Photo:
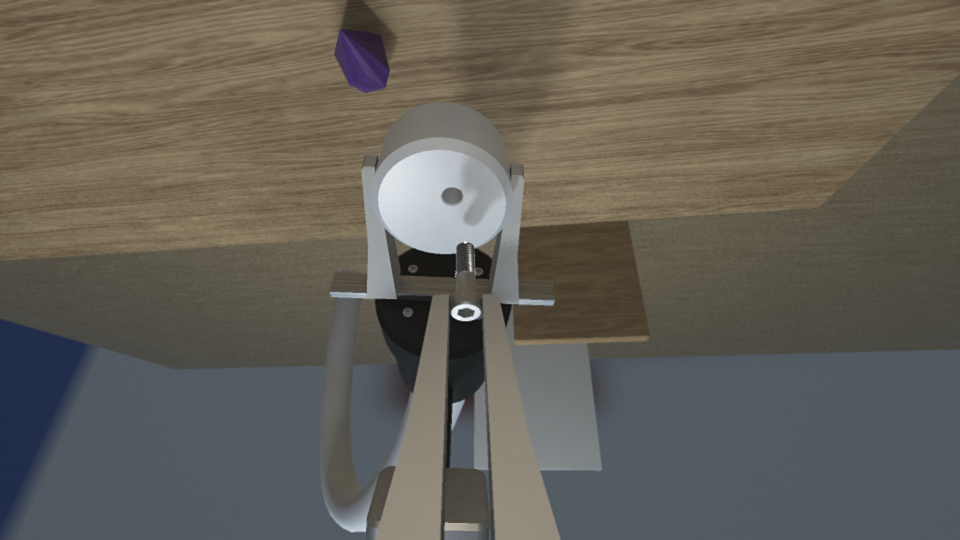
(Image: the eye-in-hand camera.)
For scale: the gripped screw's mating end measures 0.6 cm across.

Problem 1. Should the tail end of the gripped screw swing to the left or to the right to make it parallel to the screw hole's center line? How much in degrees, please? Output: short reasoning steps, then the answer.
Tip at (465, 247)
20 mm back along its center line: (465, 298)
If it were straight, that would be at (465, 295)
The difference has a component of 0.1 px to the right
At about 3.51 px/mm, that's 0.1 / 3.51 = 0.0 mm
Its tail end leans asin(0.0 / 20) = 0° that way
Final answer: 0 degrees
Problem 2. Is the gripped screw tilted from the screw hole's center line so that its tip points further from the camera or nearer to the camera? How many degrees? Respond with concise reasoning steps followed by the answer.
If it were straight, the gripped screw would be seen about 43° from end-on
It's seen about 46° from end-on
Its tail end leans 46 - 43 = 3° further from the camera, so its tip points nearer to the camera
Final answer: 3 degrees nearer
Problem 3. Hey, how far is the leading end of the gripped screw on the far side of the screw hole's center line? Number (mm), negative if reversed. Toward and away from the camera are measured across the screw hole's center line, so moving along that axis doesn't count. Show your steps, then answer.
Tip at (465, 247), screw hole at (452, 196)
Gap along the axis ≈ 8.3 mm
Pushed straight in, it lands at (465, 230)
Its miss has a component of 33.8 px further from the camera
Scale that way ≈ 2.49 px/mm
Offset = 33.8 / 2.49 = 13.6 mm
Final answer: +13.6
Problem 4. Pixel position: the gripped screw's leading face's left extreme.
(456, 247)
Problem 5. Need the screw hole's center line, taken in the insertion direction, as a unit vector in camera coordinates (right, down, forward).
[-0.03, -0.72, 0.70]
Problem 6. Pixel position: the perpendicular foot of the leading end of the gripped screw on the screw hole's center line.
(451, 213)
